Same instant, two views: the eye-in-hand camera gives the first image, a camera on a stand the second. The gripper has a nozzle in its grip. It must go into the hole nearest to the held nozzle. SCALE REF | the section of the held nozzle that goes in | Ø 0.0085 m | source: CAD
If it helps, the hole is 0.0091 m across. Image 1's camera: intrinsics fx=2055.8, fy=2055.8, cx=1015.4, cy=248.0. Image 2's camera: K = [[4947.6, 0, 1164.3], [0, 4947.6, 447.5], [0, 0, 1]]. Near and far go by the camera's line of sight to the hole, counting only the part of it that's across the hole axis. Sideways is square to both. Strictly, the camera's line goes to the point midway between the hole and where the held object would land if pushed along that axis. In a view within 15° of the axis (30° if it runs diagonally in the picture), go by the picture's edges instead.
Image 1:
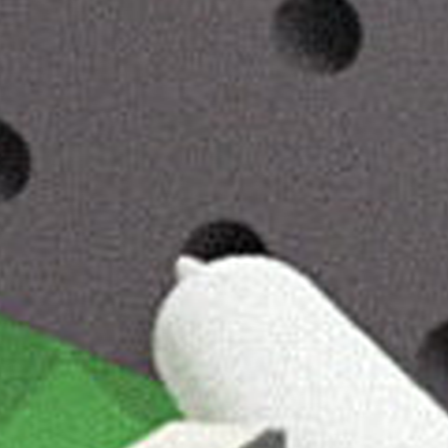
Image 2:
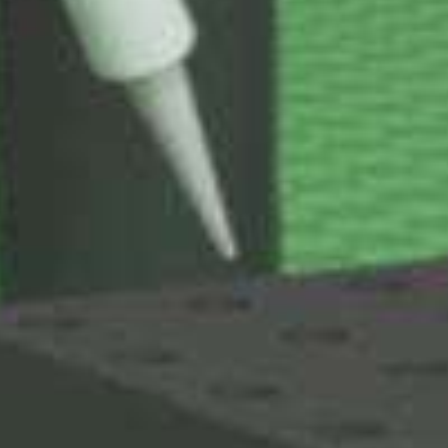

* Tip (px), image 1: (185, 266)
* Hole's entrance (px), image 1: (226, 262)
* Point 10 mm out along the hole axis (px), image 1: (188, 278)
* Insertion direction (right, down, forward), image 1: [-0.02, -0.15, 0.99]
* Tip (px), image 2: (228, 254)
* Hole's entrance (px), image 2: (217, 304)
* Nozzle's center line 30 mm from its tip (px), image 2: (153, 73)
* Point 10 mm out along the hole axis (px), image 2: (216, 231)
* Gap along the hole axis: 7 mm
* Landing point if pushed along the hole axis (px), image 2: (228, 302)
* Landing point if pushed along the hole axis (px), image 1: (210, 255)

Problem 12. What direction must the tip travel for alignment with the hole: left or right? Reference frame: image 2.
Left

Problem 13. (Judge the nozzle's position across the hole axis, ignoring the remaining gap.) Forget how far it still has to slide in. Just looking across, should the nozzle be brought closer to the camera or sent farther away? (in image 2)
closer

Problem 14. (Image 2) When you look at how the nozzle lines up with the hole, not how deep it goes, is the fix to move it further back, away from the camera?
No

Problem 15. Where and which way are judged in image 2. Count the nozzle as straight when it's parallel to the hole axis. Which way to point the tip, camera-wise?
Toward the camera.

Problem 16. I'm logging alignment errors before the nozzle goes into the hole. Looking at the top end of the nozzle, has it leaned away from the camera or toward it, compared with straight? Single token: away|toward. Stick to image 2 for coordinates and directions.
toward
